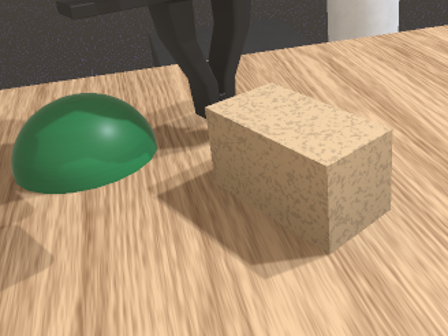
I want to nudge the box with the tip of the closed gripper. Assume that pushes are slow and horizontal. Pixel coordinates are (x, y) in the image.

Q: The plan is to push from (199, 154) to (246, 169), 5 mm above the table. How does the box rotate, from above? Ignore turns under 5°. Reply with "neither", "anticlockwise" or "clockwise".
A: neither
